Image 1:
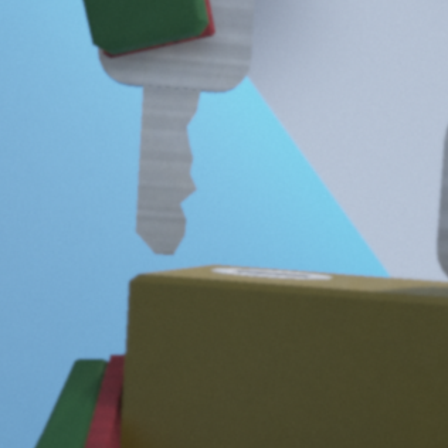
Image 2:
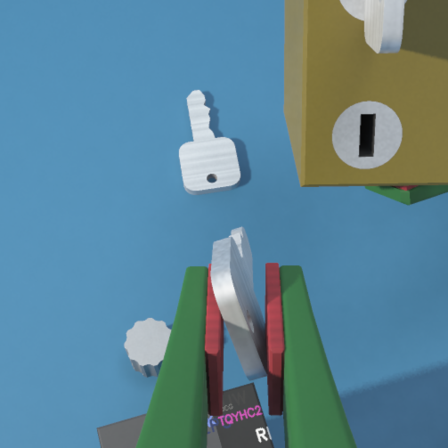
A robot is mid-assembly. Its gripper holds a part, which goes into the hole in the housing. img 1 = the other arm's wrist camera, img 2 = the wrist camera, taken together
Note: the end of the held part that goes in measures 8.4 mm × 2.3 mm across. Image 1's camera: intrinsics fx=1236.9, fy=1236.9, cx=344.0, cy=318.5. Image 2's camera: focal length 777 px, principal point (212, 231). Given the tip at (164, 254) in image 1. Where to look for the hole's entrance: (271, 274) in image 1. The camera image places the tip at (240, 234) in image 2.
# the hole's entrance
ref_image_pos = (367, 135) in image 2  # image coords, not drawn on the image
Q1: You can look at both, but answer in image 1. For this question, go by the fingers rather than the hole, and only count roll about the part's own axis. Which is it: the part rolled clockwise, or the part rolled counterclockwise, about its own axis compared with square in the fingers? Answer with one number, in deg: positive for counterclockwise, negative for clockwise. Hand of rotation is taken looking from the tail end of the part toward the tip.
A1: 18
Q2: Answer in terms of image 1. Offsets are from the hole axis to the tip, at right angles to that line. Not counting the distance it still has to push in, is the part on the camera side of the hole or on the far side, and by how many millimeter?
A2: On the far side, 31.0 mm.
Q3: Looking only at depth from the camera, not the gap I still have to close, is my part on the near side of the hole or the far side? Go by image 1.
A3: It's on the far side.
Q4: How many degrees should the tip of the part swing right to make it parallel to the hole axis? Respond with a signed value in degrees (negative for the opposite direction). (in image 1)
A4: 0
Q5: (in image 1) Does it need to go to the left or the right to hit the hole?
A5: right
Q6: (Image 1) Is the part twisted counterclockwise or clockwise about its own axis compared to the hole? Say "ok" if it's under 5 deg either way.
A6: Counterclockwise
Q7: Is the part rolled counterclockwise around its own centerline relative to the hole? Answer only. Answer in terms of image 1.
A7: Yes
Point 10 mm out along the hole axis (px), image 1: (276, 189)
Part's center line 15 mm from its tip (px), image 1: (169, 148)
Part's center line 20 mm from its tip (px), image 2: (240, 273)
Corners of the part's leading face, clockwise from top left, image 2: (233, 230), (244, 227), (247, 237), (237, 241)
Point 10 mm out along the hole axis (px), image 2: (374, 148)
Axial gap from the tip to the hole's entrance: 0.01 cm
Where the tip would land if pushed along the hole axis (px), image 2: (240, 234)
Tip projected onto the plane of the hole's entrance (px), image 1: (164, 255)
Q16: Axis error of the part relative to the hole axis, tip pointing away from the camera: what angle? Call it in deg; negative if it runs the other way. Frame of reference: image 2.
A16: 0
